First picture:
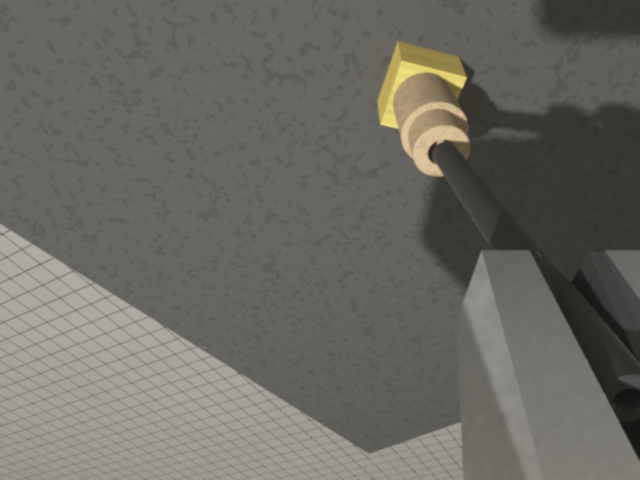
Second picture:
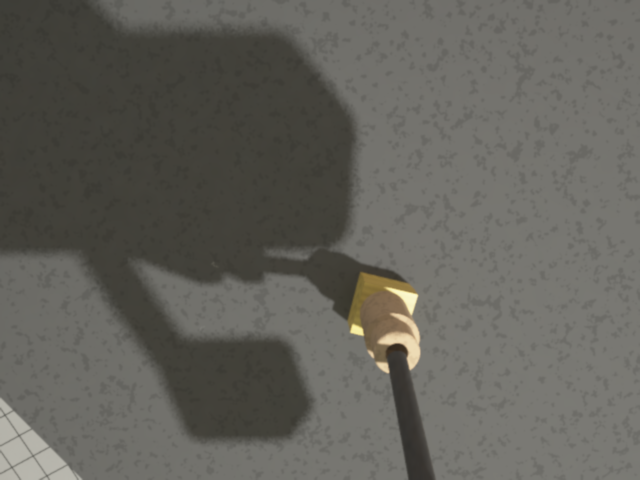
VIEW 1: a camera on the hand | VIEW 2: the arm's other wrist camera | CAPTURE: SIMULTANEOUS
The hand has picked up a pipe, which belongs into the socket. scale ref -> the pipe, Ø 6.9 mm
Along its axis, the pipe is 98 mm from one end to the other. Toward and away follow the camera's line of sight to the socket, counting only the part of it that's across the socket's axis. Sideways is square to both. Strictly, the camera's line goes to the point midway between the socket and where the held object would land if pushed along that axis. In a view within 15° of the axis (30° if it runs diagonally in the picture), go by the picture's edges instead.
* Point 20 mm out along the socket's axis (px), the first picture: (455,188)
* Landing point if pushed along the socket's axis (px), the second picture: (395,355)
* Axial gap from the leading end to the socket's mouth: 2.5 mm
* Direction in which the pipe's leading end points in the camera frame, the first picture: [0.00, -0.44, 0.90]
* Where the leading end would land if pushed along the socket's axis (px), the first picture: (443,149)

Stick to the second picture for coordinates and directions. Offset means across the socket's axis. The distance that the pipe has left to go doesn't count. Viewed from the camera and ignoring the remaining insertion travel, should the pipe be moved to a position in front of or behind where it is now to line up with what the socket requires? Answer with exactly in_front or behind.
in_front

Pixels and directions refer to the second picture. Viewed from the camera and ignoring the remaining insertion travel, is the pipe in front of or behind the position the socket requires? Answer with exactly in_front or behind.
behind
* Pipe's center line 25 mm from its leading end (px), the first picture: (466,183)

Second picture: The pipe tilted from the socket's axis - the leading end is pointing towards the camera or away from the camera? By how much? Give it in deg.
10° towards
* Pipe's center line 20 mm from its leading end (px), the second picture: (405,399)
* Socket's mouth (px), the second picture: (396,353)
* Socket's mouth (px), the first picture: (441,152)
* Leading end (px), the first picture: (444,153)

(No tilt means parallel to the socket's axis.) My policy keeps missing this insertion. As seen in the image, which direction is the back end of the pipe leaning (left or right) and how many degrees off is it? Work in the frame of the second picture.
Left, 4 degrees

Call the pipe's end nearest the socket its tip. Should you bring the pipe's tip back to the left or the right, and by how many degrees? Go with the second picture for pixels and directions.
The left, 4°
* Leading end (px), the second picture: (396,359)
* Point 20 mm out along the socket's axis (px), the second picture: (406,381)
